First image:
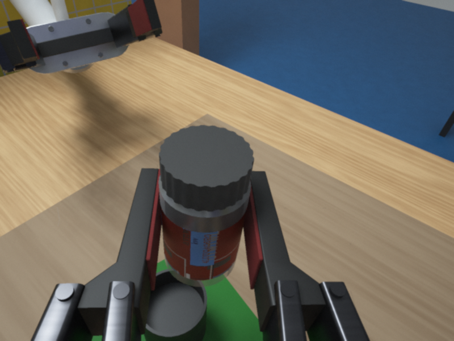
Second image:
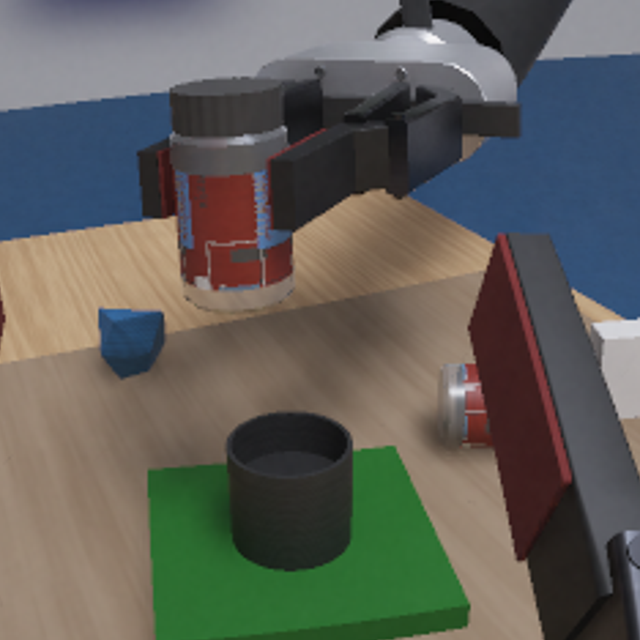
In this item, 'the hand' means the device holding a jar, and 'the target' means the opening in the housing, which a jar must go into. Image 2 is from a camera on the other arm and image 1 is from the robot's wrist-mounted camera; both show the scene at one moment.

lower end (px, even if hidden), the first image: [200, 254]
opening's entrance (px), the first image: [172, 299]
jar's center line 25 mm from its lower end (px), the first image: [202, 223]
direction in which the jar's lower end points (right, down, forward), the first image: [-0.08, 0.73, 0.68]
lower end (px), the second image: [238, 294]
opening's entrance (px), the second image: [289, 442]
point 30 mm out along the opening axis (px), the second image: [287, 361]
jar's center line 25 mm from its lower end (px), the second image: [233, 217]
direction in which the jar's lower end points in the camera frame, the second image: [0.04, 0.95, 0.30]
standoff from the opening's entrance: 49.3 mm
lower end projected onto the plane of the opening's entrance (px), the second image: [245, 430]
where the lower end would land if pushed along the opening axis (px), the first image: [200, 301]

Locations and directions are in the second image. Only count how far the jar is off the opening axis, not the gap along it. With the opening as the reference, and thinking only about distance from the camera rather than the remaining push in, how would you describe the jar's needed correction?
Closer to the camera

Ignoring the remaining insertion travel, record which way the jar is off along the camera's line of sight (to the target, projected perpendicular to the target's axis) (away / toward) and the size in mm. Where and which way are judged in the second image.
Away, 8.8 mm

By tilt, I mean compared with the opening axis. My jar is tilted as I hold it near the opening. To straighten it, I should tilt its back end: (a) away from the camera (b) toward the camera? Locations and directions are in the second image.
b

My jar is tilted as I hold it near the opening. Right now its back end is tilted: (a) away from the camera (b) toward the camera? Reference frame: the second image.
a

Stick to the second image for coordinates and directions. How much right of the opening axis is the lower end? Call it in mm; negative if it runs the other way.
-14.2

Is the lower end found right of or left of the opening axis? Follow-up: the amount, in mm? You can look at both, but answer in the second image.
14.2 mm left

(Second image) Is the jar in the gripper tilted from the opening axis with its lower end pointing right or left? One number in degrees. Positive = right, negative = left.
1

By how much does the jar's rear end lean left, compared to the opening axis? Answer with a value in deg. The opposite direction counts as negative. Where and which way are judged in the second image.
1
